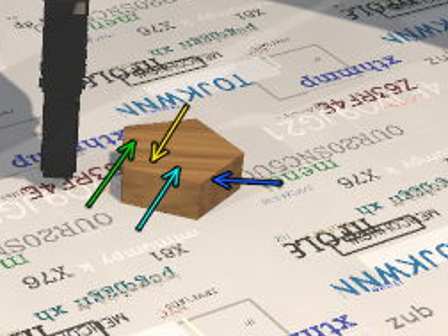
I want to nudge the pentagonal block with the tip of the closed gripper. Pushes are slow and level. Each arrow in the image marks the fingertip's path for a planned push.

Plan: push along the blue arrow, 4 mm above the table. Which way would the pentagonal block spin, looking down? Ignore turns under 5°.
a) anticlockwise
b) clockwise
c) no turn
c
